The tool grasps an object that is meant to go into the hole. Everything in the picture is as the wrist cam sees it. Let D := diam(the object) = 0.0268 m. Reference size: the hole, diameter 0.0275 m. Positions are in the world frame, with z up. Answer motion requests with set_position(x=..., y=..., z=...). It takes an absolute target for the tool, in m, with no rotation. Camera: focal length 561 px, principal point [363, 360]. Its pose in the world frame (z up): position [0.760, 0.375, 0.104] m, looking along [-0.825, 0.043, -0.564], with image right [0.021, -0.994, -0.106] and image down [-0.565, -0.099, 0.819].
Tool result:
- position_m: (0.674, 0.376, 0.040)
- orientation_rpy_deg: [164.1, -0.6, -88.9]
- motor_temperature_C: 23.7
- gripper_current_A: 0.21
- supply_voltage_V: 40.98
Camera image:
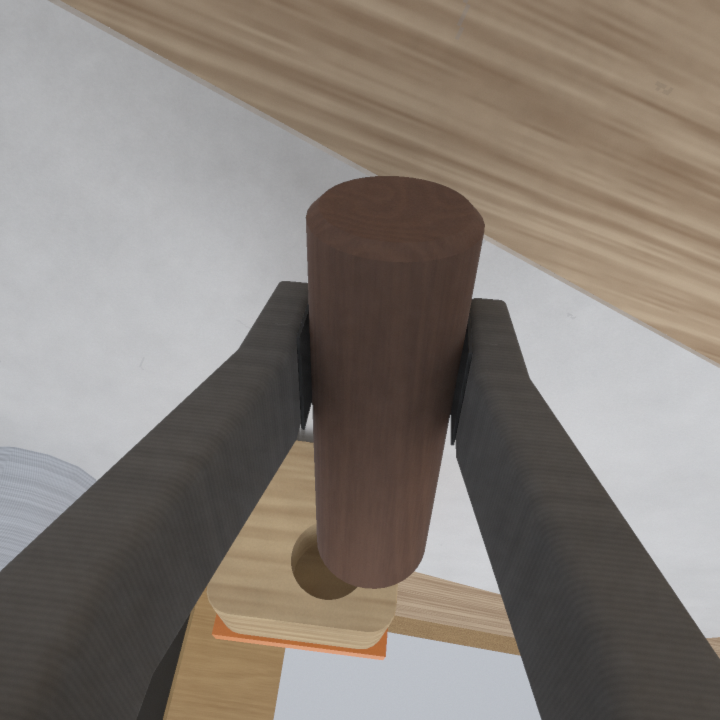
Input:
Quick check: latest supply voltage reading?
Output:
40.98 V
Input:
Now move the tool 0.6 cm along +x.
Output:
set_position(x=0.680, y=0.376, z=0.040)
